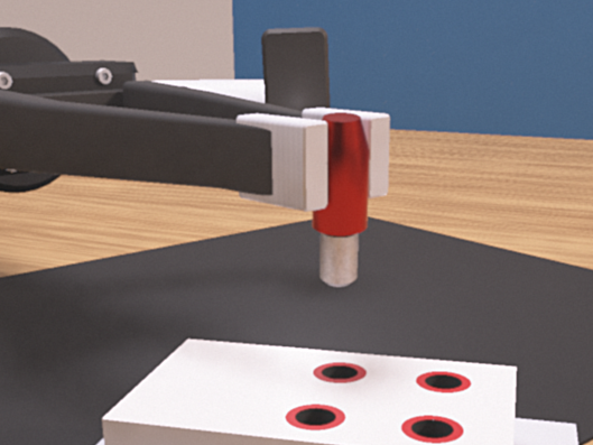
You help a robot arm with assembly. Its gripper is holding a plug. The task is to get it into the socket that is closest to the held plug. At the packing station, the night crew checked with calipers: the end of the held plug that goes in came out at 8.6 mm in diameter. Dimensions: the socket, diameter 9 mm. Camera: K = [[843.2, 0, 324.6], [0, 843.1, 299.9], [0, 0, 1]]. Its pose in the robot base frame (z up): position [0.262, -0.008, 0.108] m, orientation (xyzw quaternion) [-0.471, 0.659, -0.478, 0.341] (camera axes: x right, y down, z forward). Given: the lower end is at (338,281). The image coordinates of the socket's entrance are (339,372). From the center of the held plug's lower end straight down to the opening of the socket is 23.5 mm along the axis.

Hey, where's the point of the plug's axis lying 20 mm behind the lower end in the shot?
(340,200)

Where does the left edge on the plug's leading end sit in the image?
(325,280)

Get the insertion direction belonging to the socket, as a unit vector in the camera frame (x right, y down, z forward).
[0.00, 0.95, 0.31]

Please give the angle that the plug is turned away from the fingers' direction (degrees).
96.6

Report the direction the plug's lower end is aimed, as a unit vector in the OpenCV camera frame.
[-0.01, 0.89, 0.45]

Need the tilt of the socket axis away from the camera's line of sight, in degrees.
67.0

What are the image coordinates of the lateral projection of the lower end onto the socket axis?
(340,279)

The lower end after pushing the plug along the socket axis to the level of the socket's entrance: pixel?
(337,374)

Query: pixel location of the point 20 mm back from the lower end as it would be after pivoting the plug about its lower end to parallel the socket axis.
(338,196)

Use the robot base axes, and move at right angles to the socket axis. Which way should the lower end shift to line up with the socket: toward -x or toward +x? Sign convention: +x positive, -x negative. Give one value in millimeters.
1

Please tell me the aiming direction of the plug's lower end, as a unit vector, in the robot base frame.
[0.15, -0.04, -0.99]

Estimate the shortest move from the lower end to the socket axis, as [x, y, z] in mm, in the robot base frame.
[0.9, -0.8, 0.0]

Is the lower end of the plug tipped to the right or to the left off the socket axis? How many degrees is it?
0.8° left

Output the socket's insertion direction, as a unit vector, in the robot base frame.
[0.00, 0.00, -1.00]

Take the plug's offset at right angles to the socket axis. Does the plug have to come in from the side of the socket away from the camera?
No

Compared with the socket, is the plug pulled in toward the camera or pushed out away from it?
Pulled in

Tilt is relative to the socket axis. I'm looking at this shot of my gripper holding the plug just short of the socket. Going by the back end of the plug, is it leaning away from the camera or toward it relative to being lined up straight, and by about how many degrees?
Toward the camera, 8.8°

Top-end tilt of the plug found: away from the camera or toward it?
The top end is tilted 8.8° toward the camera.
